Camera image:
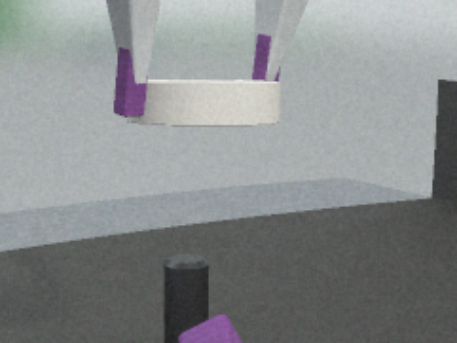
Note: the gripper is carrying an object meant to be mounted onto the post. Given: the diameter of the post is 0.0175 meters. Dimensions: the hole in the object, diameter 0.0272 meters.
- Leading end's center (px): x=202, y=119
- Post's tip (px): x=186, y=258
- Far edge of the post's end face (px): x=186, y=254
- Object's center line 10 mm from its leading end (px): x=202, y=94
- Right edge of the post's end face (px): x=203, y=258
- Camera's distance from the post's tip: 29.4 cm
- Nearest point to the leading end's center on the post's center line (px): x=186, y=123
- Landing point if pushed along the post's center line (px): x=202, y=247
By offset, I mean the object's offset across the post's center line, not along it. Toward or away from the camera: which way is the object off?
Away from the camera
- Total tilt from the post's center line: 0°
